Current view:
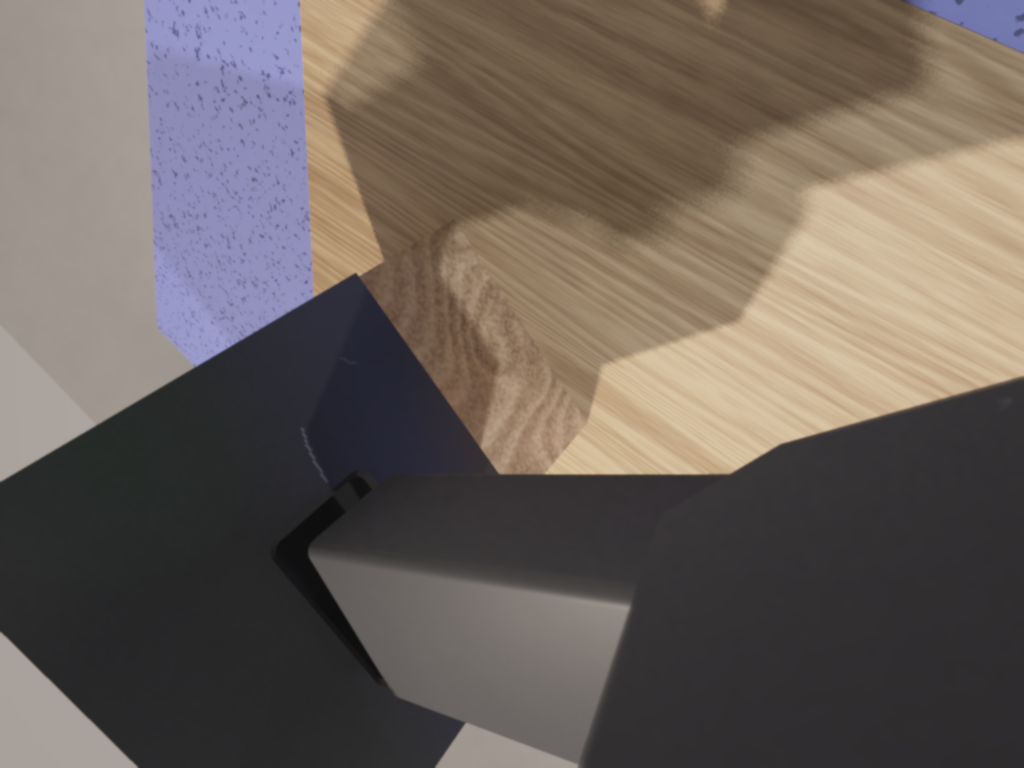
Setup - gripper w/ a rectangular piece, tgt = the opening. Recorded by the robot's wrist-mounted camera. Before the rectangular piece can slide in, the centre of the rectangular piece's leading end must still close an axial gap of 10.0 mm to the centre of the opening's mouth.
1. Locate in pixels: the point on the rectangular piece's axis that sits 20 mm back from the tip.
[493, 601]
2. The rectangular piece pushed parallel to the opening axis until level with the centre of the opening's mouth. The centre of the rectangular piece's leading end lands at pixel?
[368, 581]
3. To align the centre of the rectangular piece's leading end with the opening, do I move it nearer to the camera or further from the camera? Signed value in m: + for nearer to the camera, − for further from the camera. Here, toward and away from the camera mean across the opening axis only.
-0.0008
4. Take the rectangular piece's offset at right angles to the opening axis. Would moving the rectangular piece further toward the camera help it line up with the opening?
No
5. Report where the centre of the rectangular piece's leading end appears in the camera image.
[396, 583]
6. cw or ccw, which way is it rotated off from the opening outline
cw
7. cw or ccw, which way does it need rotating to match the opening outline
ccw
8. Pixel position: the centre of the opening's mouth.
[373, 575]
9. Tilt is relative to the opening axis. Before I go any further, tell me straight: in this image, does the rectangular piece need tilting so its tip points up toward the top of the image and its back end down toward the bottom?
No
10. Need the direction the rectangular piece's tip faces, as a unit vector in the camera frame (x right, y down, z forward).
[-0.76, 0.10, 0.64]
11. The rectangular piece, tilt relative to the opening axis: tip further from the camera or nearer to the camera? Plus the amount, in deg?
nearer, 12°
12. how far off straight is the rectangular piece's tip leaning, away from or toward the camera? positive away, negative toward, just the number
-12°
